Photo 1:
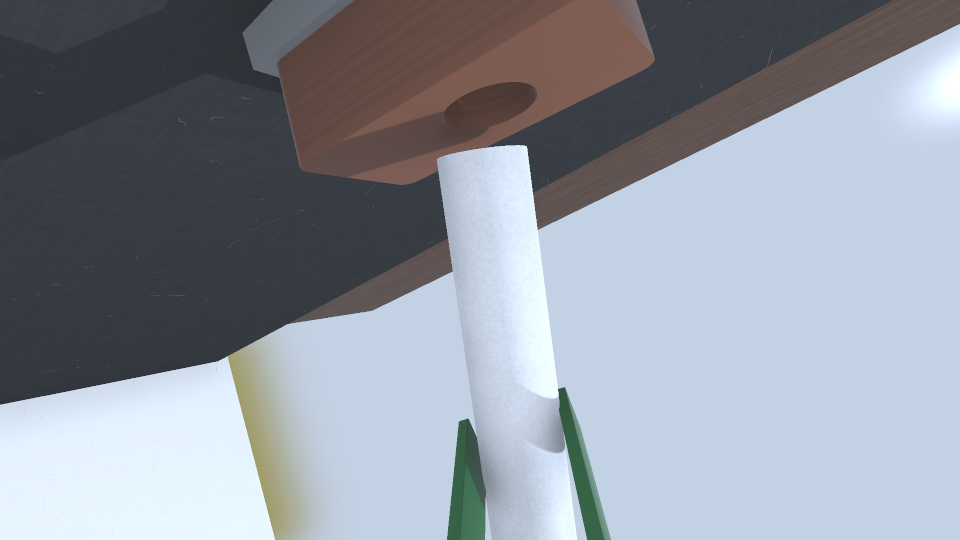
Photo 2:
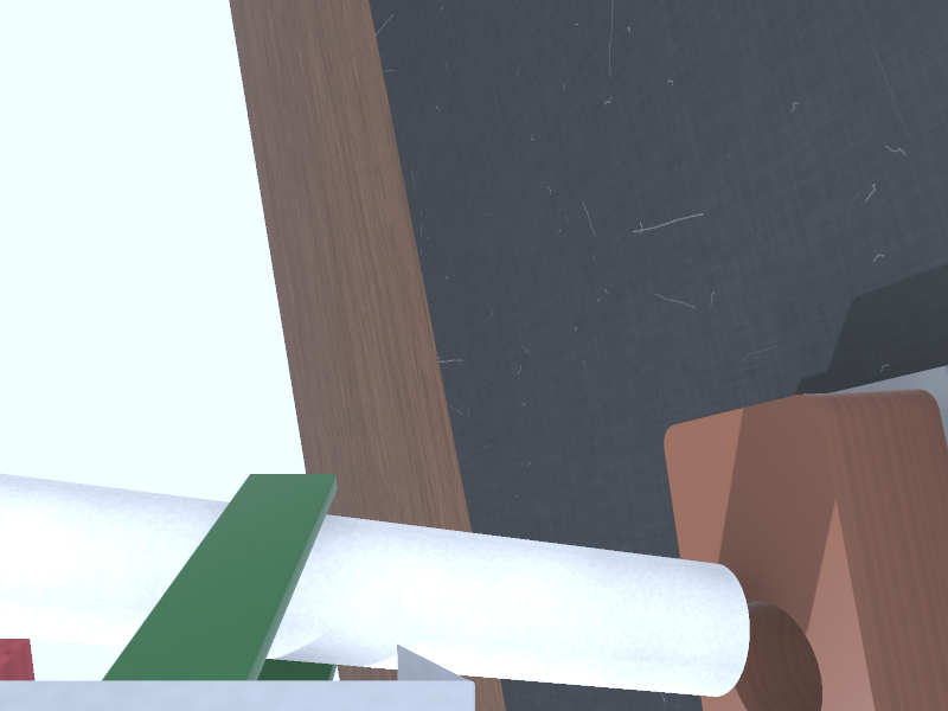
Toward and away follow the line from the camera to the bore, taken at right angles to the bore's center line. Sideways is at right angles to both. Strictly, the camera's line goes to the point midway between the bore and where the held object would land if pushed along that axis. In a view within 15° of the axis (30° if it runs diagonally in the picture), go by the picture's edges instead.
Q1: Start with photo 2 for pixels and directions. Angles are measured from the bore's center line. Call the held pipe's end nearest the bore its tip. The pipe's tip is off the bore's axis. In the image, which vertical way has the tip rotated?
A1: Down

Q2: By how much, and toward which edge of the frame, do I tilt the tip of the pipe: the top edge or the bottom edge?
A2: 14° toward the top edge

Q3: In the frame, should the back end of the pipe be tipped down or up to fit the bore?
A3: down

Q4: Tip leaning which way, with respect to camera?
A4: Toward the camera.

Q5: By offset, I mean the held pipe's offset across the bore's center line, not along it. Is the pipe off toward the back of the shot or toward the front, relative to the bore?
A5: Toward the back

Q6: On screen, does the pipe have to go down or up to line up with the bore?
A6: Down

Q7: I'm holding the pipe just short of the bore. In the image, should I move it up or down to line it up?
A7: down
